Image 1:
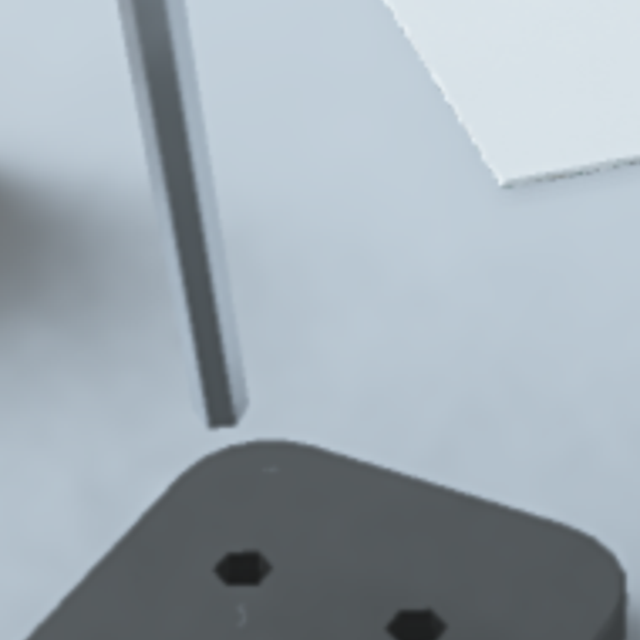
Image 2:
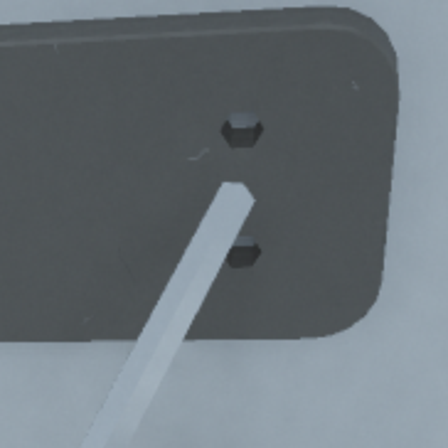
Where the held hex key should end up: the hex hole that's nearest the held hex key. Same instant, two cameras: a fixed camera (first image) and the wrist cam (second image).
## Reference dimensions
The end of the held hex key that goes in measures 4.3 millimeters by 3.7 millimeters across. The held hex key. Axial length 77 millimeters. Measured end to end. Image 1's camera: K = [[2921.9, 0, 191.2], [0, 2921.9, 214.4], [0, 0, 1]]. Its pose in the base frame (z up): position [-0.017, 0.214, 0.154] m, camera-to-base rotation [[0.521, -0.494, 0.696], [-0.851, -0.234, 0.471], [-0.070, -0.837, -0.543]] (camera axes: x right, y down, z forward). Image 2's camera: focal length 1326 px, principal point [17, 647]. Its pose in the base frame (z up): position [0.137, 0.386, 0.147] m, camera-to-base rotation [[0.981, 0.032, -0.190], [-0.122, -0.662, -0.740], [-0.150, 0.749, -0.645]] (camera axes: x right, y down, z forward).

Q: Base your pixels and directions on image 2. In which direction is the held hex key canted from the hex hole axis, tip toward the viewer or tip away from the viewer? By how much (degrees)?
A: 9° toward

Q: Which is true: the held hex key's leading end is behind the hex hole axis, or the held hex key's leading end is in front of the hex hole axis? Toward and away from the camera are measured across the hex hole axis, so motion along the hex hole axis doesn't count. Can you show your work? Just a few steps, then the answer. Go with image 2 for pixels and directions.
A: Image 2: tip at [235, 196], hex hole at [241, 130]
Image 1: tip at [221, 409], hex hole at [243, 568]
Let g be the gap along the axis, d the offset away from image 2's camera, and s the offset to the right in image 2
s ≈ -0.1 mm
In image 2 it looks 6.4 mm out along the axis: 0.46 g + 0.89 d = 6.4
In image 1 it looks 12.1 mm out along the axis: 0.77 g - 0.39 d + 0.51 s = 12.1
Solving: g = 15.4 mm, d = -0.8 mm
Answer: In front

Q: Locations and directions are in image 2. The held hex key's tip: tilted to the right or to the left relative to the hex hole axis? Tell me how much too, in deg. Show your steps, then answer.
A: Tip at [235, 196]
30 mm back along its center line: [127, 400]
If it were straight, that would be at [220, 375]
The difference has a component of 92.7 px to the left
At about 11.05 px/mm, that's 92.7 / 11.05 = 8.4 mm
Its rear end leans asin(8.4 / 30) = 16° that way, so its tip points to the right
Answer: 16° right
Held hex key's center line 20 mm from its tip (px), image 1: [193, 249]
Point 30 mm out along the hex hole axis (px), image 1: [218, 253]
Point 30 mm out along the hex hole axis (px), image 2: [229, 284]
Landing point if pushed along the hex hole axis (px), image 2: [241, 123]
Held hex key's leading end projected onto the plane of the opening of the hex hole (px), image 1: [234, 566]
